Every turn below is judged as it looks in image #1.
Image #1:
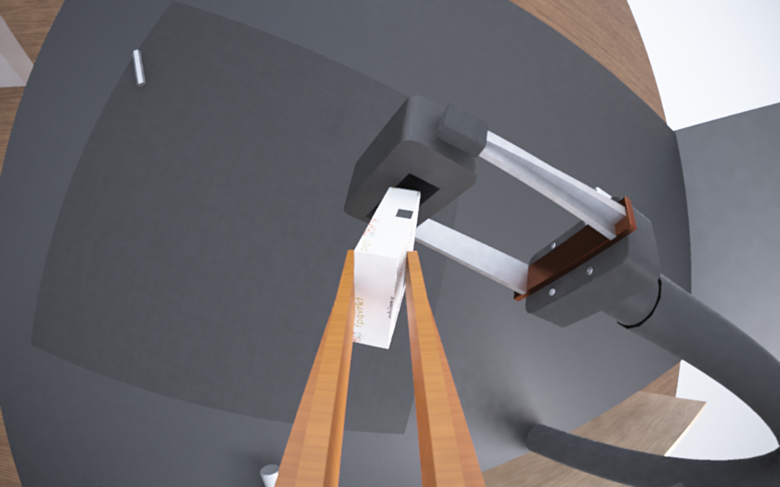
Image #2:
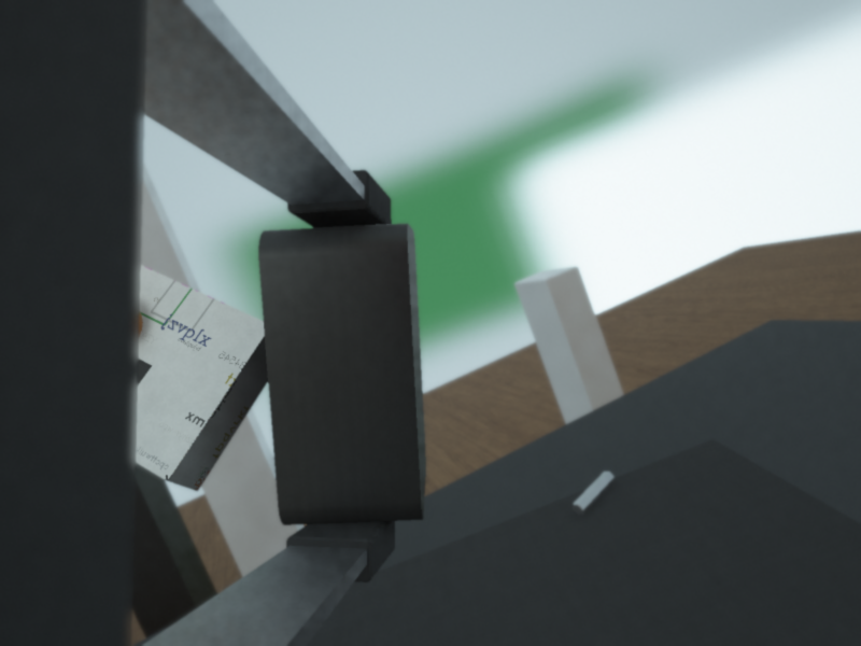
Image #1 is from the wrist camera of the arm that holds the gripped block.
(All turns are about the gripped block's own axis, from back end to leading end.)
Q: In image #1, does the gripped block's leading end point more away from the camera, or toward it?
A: Away
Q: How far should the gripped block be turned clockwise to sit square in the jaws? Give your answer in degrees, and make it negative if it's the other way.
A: -3
